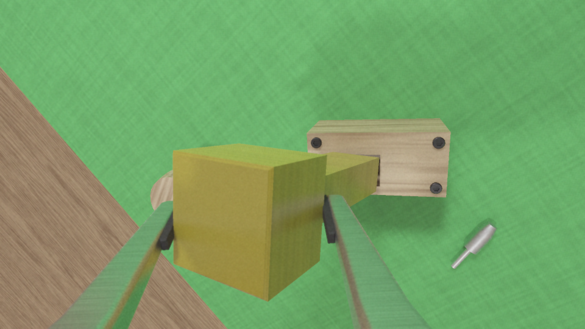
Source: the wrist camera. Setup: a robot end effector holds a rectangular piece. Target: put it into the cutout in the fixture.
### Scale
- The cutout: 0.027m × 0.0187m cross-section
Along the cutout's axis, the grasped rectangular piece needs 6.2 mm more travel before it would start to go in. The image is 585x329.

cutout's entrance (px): [355, 170]
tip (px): [354, 171]
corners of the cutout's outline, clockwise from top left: [331, 154], [380, 154], [379, 186], [332, 185]
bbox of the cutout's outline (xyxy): [331, 154, 380, 186]
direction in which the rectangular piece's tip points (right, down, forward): [0.52, -0.12, 0.85]
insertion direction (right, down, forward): [0.25, -0.30, 0.92]
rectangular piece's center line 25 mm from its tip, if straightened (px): [349, 187]
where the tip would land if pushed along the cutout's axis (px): [355, 167]
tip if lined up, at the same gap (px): [354, 173]
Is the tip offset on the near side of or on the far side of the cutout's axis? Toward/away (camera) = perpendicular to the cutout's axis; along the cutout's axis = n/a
near side
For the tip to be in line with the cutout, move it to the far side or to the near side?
far side
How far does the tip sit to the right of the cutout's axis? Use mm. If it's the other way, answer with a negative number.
-0.7
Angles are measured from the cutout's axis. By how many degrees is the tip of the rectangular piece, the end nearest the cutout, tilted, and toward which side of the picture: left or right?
18.1° to the right
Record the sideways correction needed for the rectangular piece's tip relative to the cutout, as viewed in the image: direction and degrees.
Left, 18.1°
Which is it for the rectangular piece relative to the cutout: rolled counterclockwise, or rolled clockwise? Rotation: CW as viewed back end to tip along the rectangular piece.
clockwise
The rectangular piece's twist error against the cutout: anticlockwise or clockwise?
The twist error is clockwise.
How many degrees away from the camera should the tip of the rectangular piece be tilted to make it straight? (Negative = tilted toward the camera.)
-5.1°
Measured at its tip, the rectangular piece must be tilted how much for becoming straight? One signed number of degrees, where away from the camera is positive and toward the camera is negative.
-5.1°
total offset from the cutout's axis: 1.6 mm
